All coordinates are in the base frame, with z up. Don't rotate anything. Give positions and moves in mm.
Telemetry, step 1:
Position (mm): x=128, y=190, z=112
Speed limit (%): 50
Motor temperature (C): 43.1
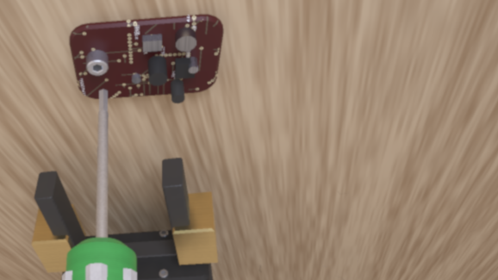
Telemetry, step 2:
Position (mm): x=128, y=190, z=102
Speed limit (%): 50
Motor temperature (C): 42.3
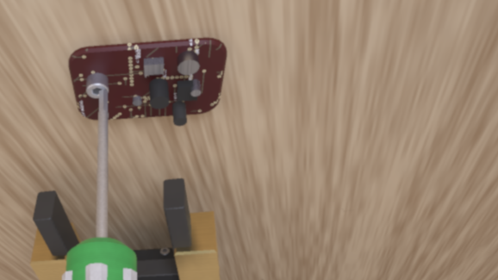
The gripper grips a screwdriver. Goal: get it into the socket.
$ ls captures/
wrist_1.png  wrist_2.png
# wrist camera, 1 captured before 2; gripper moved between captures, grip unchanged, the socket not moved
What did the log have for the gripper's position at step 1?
x=128, y=190, z=112
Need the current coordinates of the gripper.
x=128, y=190, z=102
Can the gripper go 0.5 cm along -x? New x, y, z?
x=123, y=190, z=102
